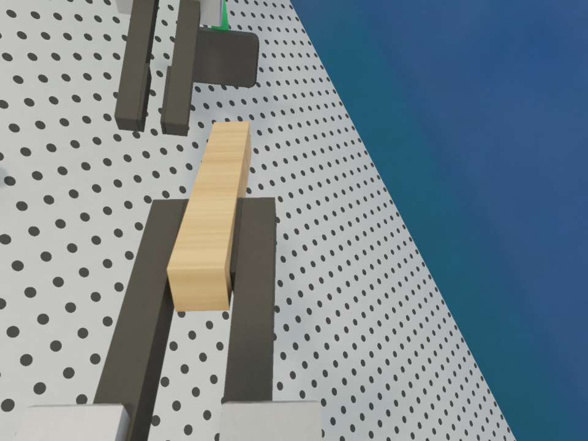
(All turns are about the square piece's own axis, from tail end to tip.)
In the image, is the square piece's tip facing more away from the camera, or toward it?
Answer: Away

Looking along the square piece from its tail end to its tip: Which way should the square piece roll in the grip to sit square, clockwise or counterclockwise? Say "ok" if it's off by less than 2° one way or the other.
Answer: ok
